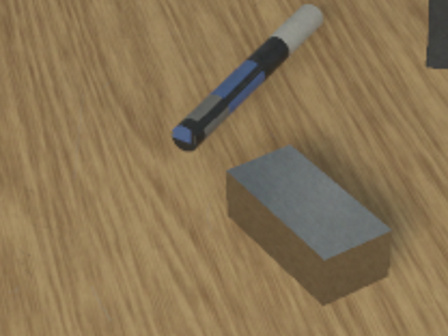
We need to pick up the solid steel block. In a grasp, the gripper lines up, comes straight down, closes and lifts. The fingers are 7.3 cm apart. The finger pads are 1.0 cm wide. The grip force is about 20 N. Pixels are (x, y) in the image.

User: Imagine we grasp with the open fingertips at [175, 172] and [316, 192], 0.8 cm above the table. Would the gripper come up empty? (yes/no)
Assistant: yes
